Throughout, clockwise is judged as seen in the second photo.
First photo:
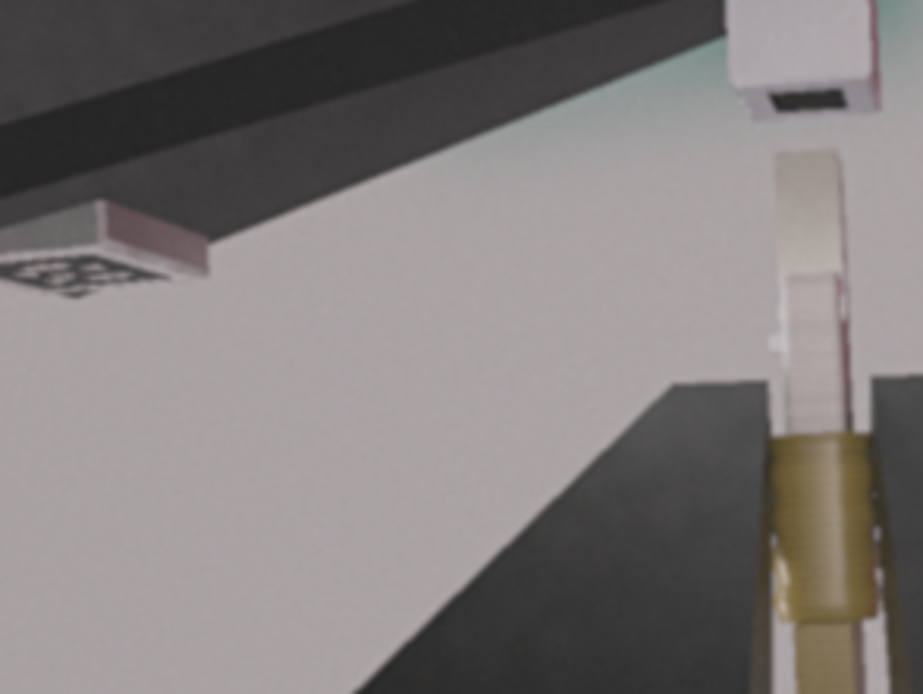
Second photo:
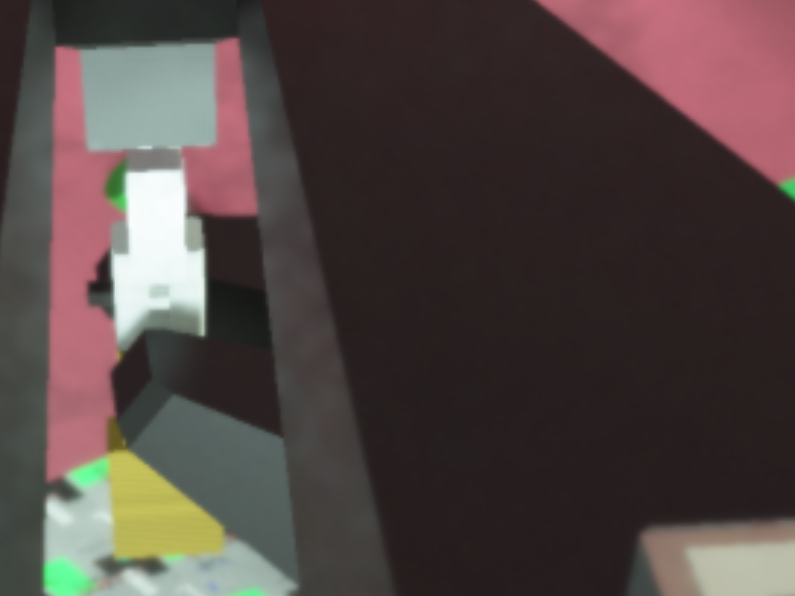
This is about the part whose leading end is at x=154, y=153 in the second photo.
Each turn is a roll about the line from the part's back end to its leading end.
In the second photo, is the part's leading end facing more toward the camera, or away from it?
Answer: Toward

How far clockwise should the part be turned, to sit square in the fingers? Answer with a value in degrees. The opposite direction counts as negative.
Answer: -6
